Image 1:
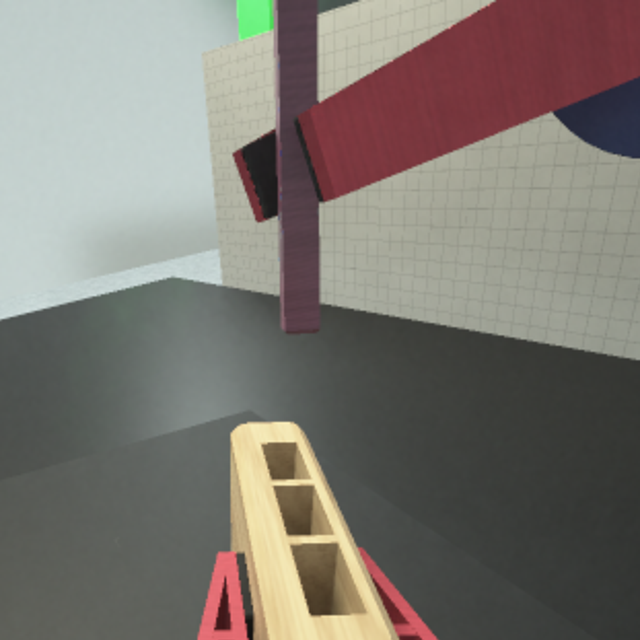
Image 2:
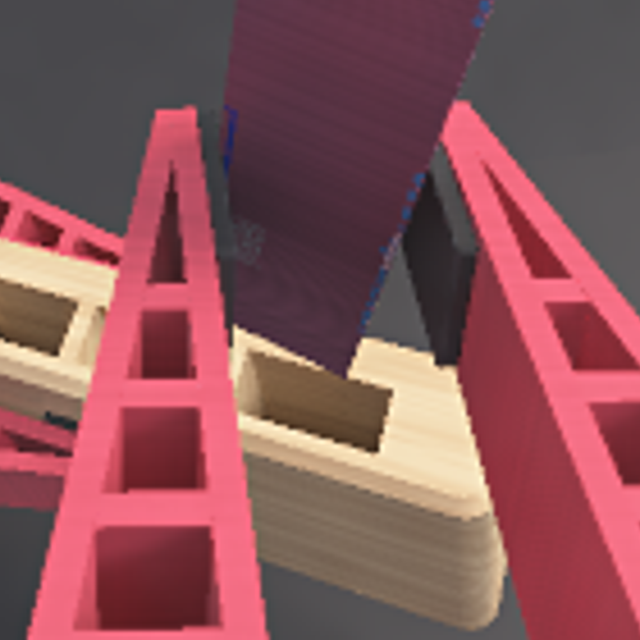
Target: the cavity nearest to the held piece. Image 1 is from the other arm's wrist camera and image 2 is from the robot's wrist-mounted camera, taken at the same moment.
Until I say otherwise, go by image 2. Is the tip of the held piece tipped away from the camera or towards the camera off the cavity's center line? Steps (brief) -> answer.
Tip at (281, 319)
50 mm back along its center line: (336, 103)
If it were straight, that would be at (219, 89)
The difference has a component of 34.8 px towards the camera
At about 9.57 px/mm, that's 34.8 / 9.57 = 3.6 mm
Its back end leans asin(3.6 / 50) = 4° that way, so its tip points away from the camera
So: Away

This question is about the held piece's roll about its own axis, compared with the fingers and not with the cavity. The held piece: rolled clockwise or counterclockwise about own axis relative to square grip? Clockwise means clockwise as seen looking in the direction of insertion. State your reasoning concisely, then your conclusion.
Across its tip, its midline runs from (215, 288) to (350, 351)
Square in the fingers, that would run from (209, 320) to (354, 318)
So it's rolled about 28° clockwise
So: Clockwise

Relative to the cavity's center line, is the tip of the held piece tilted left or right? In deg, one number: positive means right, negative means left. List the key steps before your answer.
Tip at (281, 319)
50 mm back along its center line: (336, 103)
If it were straight, that would be at (219, 89)
The difference has a component of 108.8 px right
At about 11.33 px/mm, that's 108.8 / 11.33 = 9.6 mm
Its back end leans asin(9.6 / 50) = 11° that way, so its tip points left
So: -11

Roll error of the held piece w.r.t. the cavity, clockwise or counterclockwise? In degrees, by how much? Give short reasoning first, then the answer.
Across its tip, its midline runs from (215, 288) to (350, 351)
Matched to the cavity, that would run from (212, 295) to (352, 345)
So it's rolled about 6° clockwise
So: 6° clockwise

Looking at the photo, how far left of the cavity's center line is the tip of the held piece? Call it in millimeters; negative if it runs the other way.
+0.9

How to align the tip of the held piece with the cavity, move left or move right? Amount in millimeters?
0.9 mm right
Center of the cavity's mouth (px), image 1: (284, 460)
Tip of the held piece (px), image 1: (299, 331)
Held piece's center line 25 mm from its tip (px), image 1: (297, 205)
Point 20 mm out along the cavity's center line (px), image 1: (288, 379)
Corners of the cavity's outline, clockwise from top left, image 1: (260, 443), (296, 441), (311, 479), (271, 480)
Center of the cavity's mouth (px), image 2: (310, 399)
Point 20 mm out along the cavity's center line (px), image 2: (294, 340)
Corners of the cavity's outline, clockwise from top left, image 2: (247, 348), (394, 389), (377, 455), (227, 409)
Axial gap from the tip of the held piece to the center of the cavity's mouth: 30.5 mm
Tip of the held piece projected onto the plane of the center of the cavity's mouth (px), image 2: (306, 413)
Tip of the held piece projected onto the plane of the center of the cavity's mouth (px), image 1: (292, 459)

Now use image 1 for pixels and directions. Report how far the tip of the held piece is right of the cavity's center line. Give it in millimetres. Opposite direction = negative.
+1.9

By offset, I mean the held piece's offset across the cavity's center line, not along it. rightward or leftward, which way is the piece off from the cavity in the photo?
rightward
